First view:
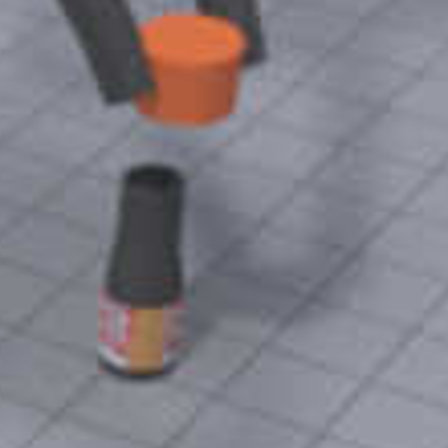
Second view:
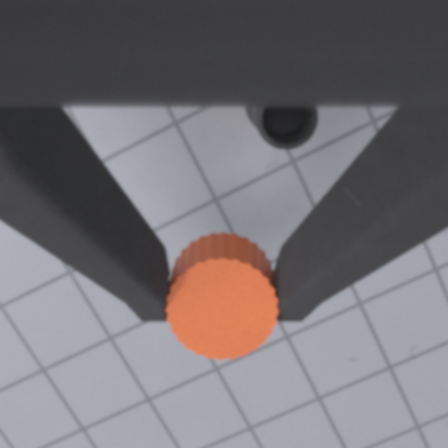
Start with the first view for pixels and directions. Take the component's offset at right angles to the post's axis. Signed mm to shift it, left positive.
5 mm
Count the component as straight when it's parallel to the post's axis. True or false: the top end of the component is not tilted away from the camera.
True
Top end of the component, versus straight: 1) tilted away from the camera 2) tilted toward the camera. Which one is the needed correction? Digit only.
1
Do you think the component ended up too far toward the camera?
Yes
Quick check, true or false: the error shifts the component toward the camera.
True
